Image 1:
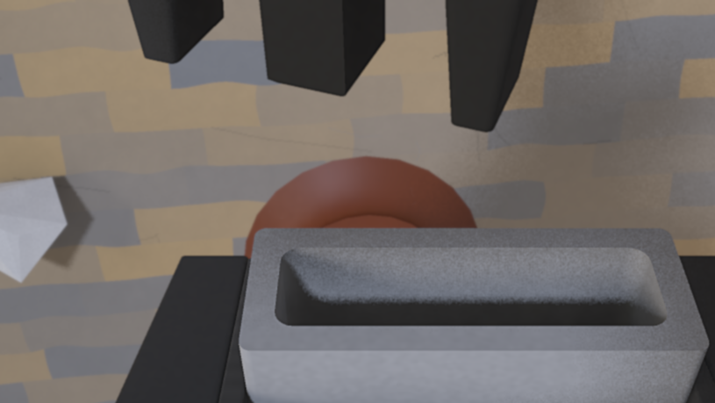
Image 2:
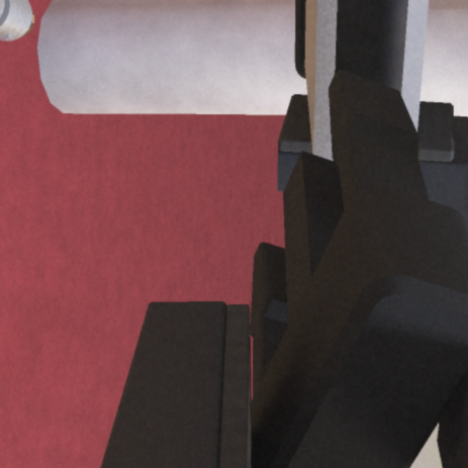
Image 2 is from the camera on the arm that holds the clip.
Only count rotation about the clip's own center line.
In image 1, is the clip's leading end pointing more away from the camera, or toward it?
Away
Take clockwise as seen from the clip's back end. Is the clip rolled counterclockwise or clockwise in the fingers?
Clockwise
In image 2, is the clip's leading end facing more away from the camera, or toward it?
Away
